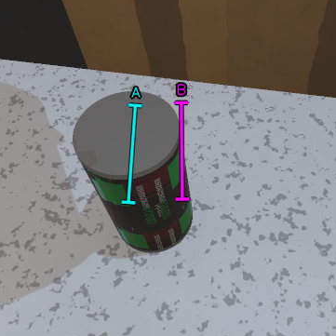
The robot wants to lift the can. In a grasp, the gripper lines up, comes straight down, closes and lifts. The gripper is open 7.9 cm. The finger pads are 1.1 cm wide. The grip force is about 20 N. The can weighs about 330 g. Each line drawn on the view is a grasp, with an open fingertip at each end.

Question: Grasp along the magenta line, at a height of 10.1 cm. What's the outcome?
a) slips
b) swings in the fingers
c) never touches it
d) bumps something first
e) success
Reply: a
